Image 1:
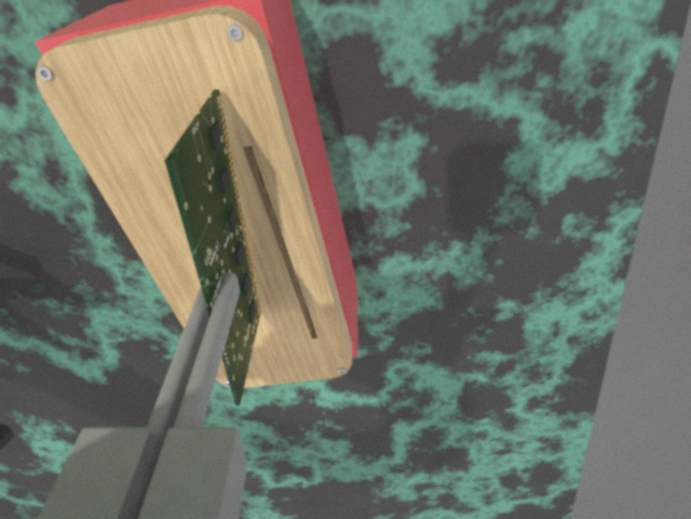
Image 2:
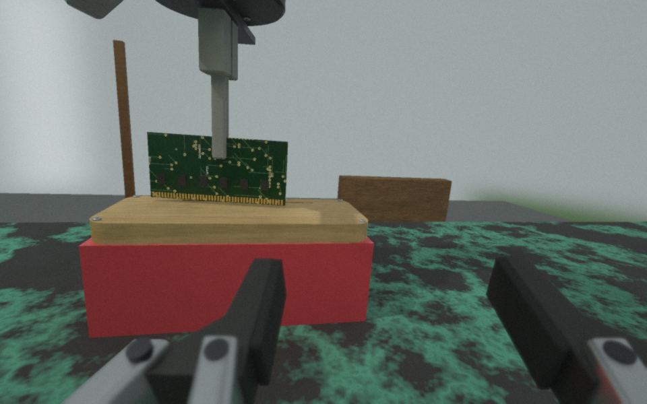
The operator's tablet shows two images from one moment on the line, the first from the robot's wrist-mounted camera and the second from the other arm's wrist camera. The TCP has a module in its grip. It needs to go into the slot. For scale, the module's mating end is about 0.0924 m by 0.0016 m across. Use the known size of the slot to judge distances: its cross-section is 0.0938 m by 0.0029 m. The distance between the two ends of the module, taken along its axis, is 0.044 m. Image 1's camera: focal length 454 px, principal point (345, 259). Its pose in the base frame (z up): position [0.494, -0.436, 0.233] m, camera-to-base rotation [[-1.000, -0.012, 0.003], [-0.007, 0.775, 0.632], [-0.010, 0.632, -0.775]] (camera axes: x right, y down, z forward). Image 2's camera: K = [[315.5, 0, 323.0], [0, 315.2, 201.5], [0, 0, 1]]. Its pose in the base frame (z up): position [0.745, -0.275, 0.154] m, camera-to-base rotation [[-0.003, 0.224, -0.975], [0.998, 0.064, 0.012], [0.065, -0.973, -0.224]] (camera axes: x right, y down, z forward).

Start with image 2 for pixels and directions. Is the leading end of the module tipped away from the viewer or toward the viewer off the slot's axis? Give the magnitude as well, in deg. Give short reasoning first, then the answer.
If it were straight, the module would be seen about 77° from end-on
It's seen about 76° from end-on
Its tail end leans 77 - 76 = 1° toward the viewer, so its leading end points away from the viewer
Final answer: 1° away

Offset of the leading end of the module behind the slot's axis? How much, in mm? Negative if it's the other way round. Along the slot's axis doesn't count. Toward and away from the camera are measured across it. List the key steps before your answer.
Image 2: leading end at (218, 201), slot at (250, 201)
Image 1: leading end at (241, 221), slot at (286, 258)
Let g be the gap along the axis, d the offset away from image 2's camera, and s the offset to the right in image 2
s ≈ -21.7 mm
In image 2 it looks 0.0 mm out along the axis: 0.97 g + 0.23 d + 0.01 s = 0.0
In image 1 it looks -17.7 mm across the axis (right is positive): 0.89 d + 0.46 s = -17.7
Solving: g = 2.3 mm, d = -8.7 mm
Final answer: -8.7

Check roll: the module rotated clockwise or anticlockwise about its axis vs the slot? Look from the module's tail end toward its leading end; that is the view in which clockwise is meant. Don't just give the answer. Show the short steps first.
Across its leading end, its midline runs from (154, 197) to (282, 205)
Matched to the slot, that would run from (149, 199) to (282, 202)
So it's rolled about 10° clockwise
Final answer: clockwise
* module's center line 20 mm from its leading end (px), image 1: (229, 257)
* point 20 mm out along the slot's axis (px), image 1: (280, 294)
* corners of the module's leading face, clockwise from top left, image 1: (215, 97), (221, 97), (260, 308), (256, 308)
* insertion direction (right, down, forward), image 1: [0.01, -0.63, 0.77]
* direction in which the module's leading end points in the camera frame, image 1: [0.02, -0.64, 0.77]
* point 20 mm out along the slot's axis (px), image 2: (250, 174)
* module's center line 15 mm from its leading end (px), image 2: (218, 179)
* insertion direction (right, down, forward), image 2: [-0.06, 0.97, 0.22]
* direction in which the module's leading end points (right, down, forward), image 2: [-0.07, 0.97, 0.23]
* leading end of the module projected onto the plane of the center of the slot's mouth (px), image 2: (218, 204)
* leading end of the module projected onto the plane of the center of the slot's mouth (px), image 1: (243, 217)

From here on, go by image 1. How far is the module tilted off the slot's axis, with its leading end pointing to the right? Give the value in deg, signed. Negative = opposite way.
0
